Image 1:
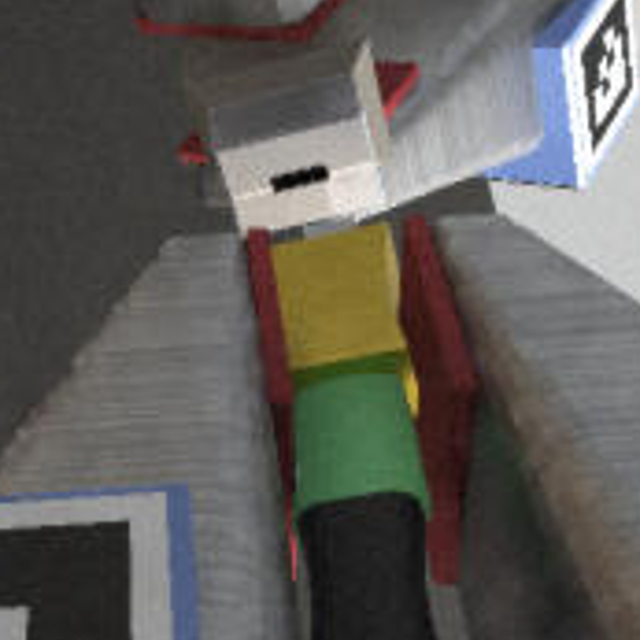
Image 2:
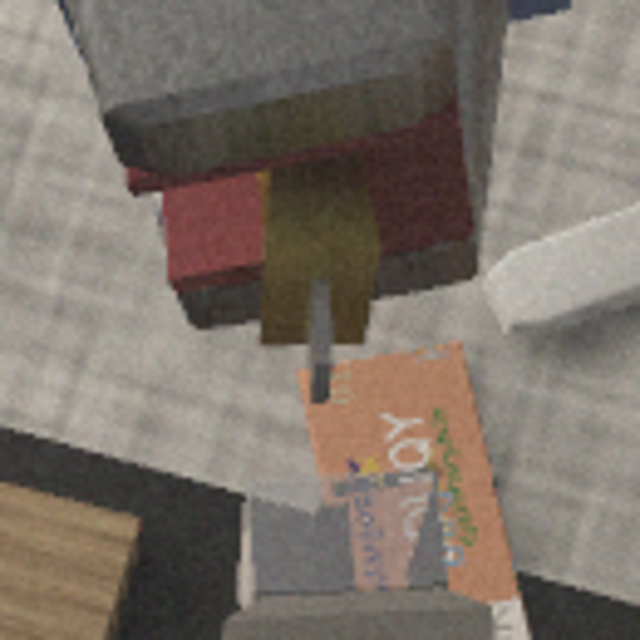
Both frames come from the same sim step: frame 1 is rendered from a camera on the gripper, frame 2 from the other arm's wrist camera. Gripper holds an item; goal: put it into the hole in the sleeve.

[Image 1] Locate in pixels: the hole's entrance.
(299, 178)
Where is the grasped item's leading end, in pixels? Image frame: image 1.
(330, 226)
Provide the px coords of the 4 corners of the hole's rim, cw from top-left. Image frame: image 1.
(270, 178), (325, 164), (329, 179), (274, 192)
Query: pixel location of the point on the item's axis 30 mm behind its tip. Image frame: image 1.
(363, 541)
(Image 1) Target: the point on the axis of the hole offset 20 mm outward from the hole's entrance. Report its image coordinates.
(328, 353)
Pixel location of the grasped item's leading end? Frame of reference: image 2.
(322, 384)
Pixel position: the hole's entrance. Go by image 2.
(330, 523)
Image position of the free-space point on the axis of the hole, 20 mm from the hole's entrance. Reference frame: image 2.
(300, 172)
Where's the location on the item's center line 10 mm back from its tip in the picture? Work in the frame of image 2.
(312, 213)
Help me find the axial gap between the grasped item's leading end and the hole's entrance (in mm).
6.7 mm
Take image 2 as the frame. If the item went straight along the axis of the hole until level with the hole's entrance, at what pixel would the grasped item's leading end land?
(332, 509)
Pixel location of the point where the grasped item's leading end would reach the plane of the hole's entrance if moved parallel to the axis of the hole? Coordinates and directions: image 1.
(320, 173)
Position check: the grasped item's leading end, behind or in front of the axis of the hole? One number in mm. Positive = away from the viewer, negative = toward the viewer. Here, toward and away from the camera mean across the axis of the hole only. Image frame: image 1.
-0.1
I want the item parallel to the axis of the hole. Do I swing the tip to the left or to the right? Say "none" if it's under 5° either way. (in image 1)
none
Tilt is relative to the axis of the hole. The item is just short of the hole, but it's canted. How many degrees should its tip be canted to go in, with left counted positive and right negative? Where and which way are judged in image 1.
+3°
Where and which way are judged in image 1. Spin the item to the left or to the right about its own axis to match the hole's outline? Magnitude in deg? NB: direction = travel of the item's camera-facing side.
0°
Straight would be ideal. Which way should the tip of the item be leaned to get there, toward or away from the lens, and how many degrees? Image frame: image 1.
Toward the lens, 2°
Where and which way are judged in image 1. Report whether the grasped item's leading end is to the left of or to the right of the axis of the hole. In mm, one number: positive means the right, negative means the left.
+1.6
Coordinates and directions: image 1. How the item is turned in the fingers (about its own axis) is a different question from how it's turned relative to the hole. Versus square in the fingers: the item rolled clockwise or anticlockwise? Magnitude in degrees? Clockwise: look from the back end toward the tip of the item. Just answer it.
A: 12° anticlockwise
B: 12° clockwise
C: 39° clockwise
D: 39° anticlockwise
A
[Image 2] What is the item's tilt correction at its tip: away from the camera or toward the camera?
The tip needs 3° away from the camera.
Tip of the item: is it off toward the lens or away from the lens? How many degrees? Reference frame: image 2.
Toward the lens, 3°
